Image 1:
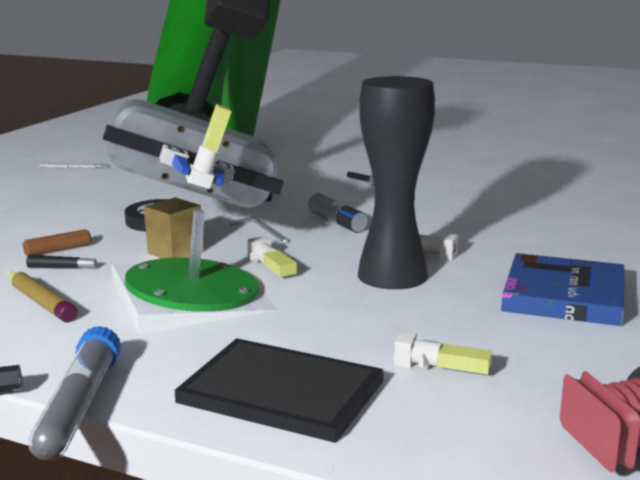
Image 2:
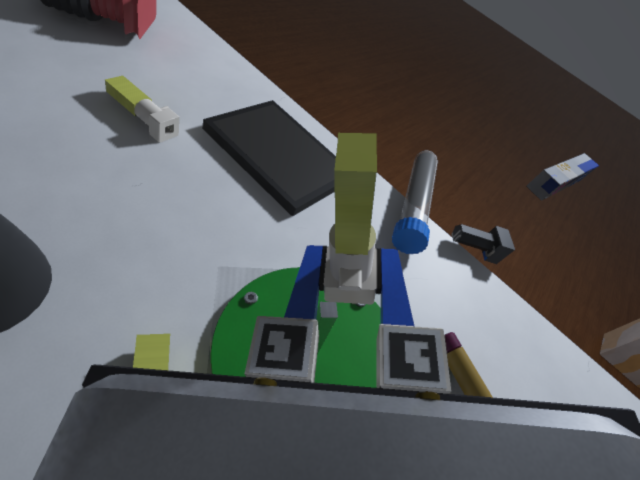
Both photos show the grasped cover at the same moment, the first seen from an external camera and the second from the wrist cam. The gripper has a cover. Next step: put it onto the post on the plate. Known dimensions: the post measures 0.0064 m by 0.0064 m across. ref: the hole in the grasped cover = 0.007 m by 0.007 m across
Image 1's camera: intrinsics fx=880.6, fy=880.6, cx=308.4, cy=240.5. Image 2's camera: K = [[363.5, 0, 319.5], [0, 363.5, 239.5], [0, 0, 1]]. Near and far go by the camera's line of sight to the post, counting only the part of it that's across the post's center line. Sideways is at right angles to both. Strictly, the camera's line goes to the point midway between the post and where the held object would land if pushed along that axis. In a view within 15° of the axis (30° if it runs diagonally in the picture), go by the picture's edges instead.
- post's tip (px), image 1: [199, 211]
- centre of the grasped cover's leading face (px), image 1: [197, 182]
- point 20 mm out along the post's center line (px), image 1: [201, 183]
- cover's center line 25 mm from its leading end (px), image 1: [209, 148]
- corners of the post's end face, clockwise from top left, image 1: [193, 210], [202, 210], [205, 212], [196, 212]
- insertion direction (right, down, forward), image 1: [-0.12, 0.95, 0.29]
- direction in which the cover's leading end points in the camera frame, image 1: [-0.35, 0.91, 0.22]
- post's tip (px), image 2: [328, 309]
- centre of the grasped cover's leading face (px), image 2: [350, 282]
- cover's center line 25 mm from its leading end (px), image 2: [352, 234]
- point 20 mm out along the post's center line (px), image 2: [341, 282]
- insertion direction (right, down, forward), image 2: [-0.20, 0.60, 0.77]
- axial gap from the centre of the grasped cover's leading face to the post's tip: 20.2 mm
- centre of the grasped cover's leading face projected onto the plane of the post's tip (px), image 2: [336, 309]
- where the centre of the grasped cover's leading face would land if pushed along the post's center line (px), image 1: [195, 211]
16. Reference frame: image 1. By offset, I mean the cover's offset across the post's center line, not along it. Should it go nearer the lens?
No
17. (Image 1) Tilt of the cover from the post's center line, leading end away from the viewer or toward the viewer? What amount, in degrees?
2° toward
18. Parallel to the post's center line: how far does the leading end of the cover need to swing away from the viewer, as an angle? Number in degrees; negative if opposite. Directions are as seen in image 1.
2
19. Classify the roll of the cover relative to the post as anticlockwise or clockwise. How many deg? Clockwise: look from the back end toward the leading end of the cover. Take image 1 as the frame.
10° clockwise
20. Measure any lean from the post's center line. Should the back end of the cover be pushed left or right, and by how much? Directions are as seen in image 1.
Left, 14°
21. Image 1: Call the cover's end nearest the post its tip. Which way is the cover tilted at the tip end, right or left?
Left
